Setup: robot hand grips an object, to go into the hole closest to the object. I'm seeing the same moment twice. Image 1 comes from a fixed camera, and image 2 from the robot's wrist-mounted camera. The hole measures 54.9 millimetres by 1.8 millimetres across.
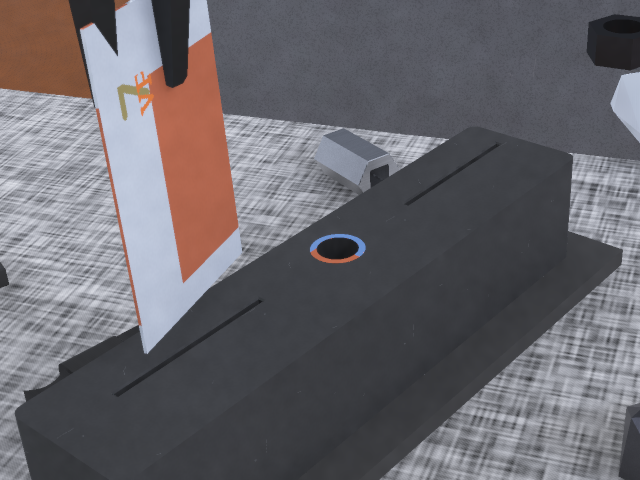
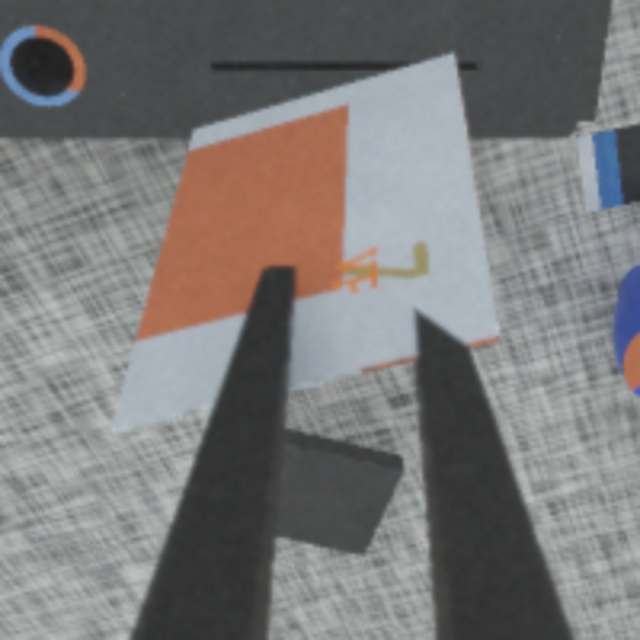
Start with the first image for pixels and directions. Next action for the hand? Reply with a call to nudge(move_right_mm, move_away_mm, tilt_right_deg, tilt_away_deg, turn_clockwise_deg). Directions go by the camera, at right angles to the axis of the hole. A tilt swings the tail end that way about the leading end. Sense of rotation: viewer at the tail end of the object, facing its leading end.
nudge(-2.9, -3.6, 2, -3, 18)

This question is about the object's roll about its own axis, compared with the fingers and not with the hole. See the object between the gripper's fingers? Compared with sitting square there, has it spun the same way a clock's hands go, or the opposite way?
It has spun the opposite way to a clock's hands, by 18.1°.

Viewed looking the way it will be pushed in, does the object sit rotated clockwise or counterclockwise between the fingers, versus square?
counterclockwise
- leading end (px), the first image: [196, 300]
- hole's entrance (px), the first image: [192, 343]
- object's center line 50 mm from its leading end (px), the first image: [168, 131]
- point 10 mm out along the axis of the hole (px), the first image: [187, 314]
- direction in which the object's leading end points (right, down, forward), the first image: [0.09, 0.88, 0.47]
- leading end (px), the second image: [321, 94]
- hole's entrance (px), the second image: [345, 67]
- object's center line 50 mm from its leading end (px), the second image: [310, 234]
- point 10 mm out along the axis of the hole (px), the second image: [344, 85]
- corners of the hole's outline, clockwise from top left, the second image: [213, 62], [476, 62], [475, 71], [214, 71]
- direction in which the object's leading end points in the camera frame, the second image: [0.01, -0.59, 0.80]
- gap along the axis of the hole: 11.8 mm
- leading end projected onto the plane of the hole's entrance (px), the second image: [322, 71]
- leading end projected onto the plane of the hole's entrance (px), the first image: [201, 334]

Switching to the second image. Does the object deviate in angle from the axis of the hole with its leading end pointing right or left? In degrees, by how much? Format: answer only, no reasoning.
right, 0.5 degrees
